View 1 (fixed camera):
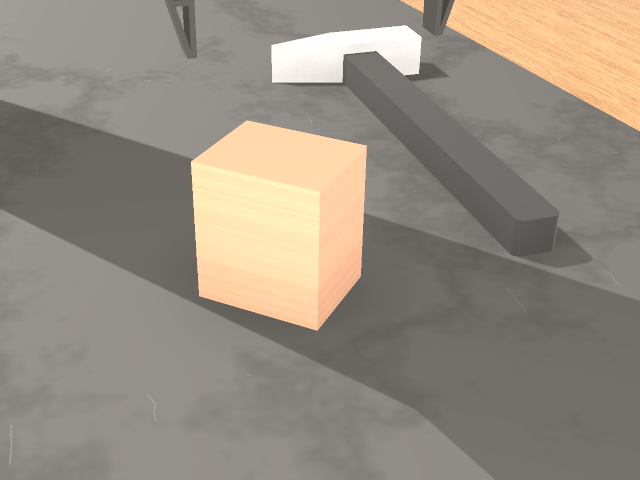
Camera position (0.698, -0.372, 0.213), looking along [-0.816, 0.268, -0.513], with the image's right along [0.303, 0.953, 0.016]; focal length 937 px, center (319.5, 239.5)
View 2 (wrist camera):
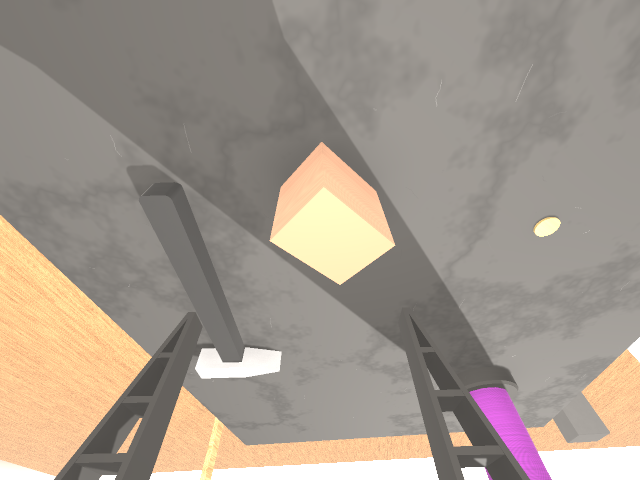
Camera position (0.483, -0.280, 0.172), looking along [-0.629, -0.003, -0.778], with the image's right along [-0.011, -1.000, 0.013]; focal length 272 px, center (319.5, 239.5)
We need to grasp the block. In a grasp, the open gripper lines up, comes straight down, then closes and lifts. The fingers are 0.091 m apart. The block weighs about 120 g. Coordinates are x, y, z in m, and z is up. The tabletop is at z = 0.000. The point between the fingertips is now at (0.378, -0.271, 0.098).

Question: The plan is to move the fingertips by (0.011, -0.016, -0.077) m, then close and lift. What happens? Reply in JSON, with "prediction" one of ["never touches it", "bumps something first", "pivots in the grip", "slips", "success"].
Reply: {"prediction": "success"}

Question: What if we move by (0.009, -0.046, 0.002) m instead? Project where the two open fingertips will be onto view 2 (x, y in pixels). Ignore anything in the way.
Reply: (299, 309) and (513, 305)

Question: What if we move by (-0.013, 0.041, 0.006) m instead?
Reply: (114, 349) and (309, 345)

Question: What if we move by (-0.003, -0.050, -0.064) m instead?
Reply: (311, 235) and (452, 232)

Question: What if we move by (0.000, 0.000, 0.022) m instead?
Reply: (180, 367) and (413, 362)

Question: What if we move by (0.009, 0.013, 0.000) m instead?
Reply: (163, 307) and (374, 303)

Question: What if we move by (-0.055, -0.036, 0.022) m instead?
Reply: (286, 418) and (461, 414)

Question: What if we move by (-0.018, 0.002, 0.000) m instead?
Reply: (206, 341) and (389, 337)
